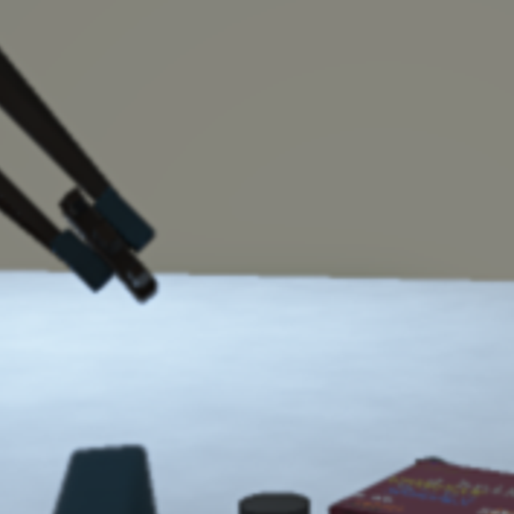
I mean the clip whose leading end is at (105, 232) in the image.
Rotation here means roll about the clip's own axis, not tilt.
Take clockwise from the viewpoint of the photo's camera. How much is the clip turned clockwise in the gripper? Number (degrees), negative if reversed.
+4

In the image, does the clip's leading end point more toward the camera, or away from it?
toward
